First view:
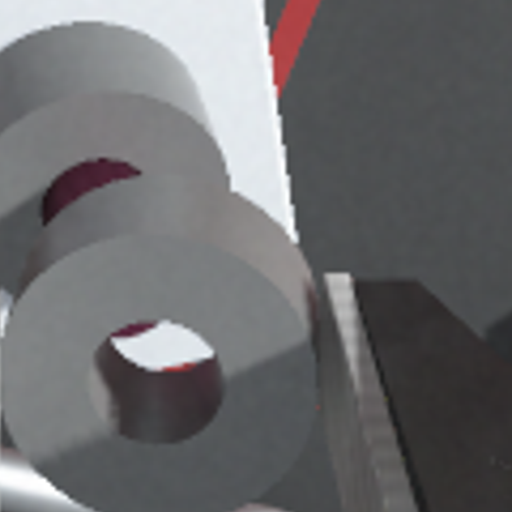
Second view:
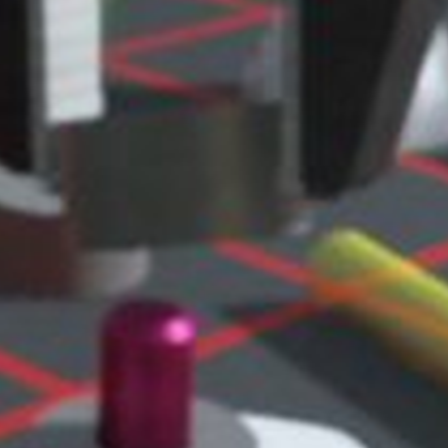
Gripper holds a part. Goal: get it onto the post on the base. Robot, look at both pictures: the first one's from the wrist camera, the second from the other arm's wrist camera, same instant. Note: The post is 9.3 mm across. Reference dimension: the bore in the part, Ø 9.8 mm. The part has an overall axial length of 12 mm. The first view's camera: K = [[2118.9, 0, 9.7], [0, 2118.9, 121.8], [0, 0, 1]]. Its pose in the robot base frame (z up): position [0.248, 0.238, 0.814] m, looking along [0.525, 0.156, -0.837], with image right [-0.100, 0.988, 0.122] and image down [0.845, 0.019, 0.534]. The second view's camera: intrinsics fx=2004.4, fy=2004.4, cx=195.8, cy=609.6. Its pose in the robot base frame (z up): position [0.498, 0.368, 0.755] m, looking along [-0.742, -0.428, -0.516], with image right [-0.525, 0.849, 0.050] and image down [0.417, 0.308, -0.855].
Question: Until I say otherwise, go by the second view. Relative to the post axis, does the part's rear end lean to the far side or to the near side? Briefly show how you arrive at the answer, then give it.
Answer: If it were straight, the part would be seen about 69° from end-on
It's seen about 87° from end-on
Its rear end leans 87 - 69 = 18° to the far side, so its leading end points to the near side
=> Far side
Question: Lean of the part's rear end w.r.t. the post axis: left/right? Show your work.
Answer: Leading end at (188, 241)
10 mm back along its center line: (179, 132)
If it were straight, that would be at (193, 137)
The difference has a component of 14.1 px left
At about 10.85 px/mm, that's 14.1 / 10.85 = 1.3 mm
Its rear end leans asin(1.3 / 10) = 7° that way, so its leading end points right
=> Left
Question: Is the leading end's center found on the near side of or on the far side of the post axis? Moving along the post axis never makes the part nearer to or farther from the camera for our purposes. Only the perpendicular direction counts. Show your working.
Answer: The second view: leading end at (188, 241), post at (148, 312)
The first view: leading end at (166, 313), post at (124, 302)
Let g be the gap along the axis, d the offset away from the second view's camera, and s the offset to the right in the second view
s ≈ 3.4 mm
In the second view it looks 6.8 mm out along the axis: 0.92 g + 0.39 d = 6.8
In the first view it looks 1.7 mm out along the axis: 0.62 g - 0.76 d - 0.16 s = 1.7
Solving: g = 6.4 mm, d = 2.3 mm
=> Far side
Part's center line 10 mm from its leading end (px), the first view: (157, 371)
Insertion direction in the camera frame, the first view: [-0.12, -0.53, 0.84]
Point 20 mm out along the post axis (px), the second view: (156, 104)
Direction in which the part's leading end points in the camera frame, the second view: [0.08, 0.97, 0.23]
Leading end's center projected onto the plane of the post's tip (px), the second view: (184, 304)
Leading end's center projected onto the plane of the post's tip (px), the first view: (151, 264)
